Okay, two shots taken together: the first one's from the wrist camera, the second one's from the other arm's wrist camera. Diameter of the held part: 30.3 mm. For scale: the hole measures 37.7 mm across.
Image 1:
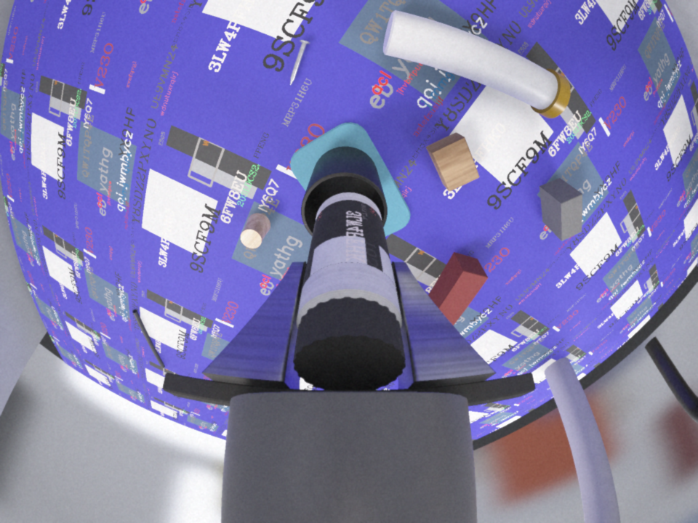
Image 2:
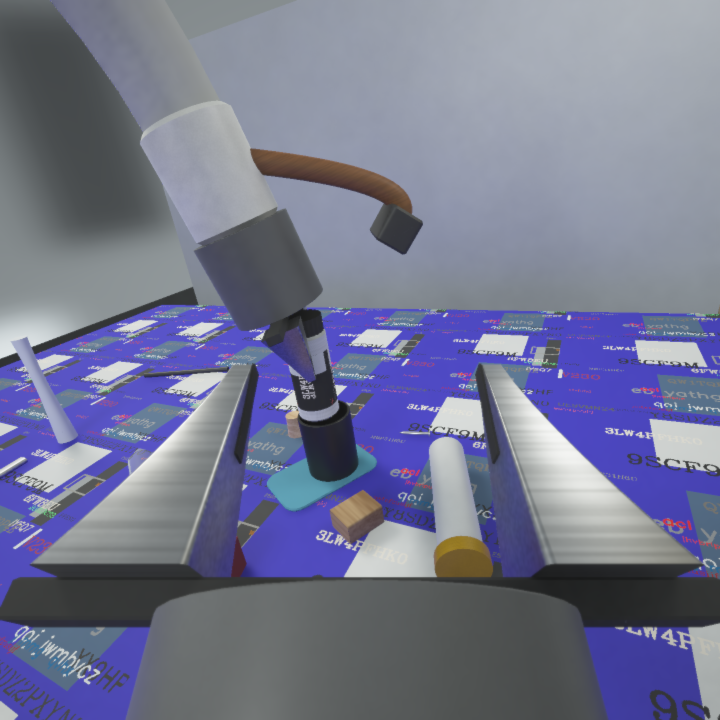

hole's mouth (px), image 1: x=344, y=213
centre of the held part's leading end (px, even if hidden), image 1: x=348, y=220
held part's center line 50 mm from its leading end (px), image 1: x=349, y=295
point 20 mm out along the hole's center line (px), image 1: x=343, y=236
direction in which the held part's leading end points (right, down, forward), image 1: [0.00, -0.60, 0.80]
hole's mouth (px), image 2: x=323, y=412
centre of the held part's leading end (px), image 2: x=319, y=412
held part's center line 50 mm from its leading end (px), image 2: x=307, y=352
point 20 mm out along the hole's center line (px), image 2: x=319, y=389
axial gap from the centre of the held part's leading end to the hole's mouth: 1.9 mm
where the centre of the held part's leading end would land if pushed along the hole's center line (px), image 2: x=320, y=414
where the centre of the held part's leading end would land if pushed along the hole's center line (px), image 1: x=348, y=218
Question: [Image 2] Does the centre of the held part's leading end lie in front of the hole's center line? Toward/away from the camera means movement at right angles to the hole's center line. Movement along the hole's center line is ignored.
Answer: yes
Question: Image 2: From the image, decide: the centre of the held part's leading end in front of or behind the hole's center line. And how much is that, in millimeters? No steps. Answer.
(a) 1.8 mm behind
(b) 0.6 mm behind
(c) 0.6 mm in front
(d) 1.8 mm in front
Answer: d
